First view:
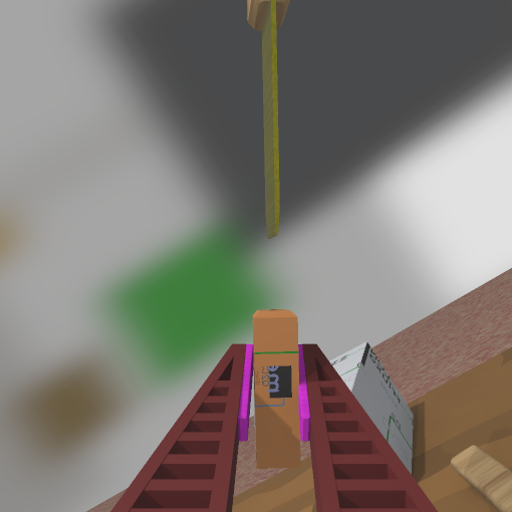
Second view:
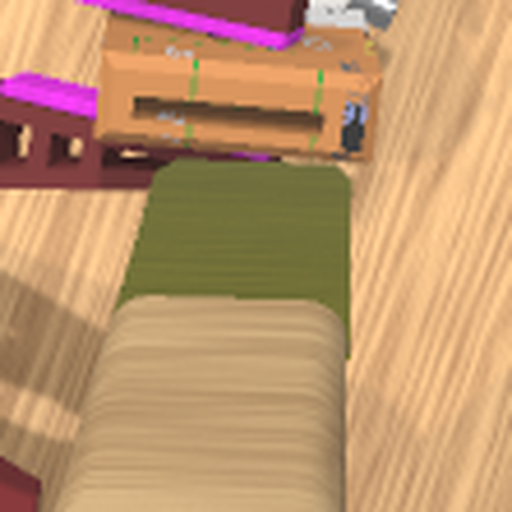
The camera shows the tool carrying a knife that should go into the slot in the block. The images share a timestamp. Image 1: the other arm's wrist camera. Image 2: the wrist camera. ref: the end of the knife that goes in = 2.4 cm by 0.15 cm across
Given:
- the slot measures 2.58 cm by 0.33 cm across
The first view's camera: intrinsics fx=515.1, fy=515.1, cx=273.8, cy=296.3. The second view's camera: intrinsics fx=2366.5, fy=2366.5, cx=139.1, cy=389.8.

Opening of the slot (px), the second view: (228, 116)
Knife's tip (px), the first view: (272, 237)
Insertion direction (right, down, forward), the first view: [0.02, 1.00, -0.01]
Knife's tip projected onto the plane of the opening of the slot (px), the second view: (251, 117)
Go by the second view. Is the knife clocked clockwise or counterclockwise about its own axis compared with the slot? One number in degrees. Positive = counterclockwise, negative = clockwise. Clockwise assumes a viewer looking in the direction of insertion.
5
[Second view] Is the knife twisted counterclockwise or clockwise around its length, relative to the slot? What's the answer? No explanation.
Counterclockwise
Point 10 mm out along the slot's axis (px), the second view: (229, 135)
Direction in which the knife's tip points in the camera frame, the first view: [0.02, 1.00, 0.05]
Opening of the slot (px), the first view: (275, 310)
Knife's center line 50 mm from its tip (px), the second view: (236, 288)
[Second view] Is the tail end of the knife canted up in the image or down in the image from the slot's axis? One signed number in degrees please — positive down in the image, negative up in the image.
-1
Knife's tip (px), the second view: (255, 164)
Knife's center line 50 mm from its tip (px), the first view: (269, 78)
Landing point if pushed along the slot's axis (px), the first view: (274, 309)
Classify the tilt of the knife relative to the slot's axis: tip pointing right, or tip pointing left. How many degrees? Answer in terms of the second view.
Right, 4°
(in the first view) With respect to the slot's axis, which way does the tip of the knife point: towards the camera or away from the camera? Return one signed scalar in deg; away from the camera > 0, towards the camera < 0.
4
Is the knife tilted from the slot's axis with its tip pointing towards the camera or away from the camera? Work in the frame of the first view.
Away
